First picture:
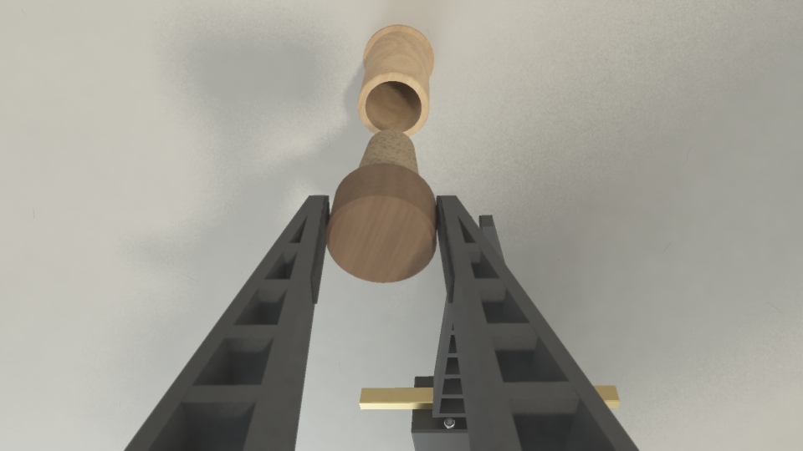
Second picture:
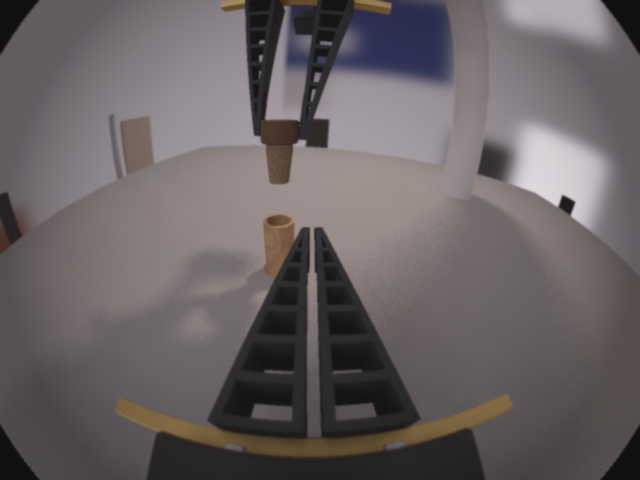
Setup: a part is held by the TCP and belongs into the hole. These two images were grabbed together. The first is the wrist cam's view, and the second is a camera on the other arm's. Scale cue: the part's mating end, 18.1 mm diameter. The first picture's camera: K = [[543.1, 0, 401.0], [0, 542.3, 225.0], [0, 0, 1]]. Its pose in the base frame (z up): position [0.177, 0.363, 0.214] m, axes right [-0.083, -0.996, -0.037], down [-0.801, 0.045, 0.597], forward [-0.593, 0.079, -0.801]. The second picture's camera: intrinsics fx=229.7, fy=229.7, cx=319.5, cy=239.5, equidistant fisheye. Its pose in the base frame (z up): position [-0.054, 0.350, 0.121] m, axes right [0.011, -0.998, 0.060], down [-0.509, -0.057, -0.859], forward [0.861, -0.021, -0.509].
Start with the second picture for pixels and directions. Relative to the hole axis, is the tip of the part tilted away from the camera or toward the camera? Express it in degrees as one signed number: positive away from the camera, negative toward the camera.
0

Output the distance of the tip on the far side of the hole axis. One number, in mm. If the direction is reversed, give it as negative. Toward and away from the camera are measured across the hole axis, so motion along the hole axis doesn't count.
0

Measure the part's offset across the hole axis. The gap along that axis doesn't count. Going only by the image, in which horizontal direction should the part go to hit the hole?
Leftward
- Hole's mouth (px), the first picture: [393, 108]
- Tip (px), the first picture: [390, 151]
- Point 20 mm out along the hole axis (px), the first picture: [390, 135]
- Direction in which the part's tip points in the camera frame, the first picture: [0.04, -0.60, 0.80]
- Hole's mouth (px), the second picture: [278, 220]
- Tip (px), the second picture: [279, 181]
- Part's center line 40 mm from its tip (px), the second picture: [279, 124]
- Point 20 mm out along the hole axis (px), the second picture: [278, 195]
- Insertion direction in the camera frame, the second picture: [-0.06, 0.86, 0.51]
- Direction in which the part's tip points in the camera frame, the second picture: [-0.06, 0.86, 0.51]
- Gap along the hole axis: 30 mm
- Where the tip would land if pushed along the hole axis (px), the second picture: [279, 220]
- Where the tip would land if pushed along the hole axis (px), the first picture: [395, 107]

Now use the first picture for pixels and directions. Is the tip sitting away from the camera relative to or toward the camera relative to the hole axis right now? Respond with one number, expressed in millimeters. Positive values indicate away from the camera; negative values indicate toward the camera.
0
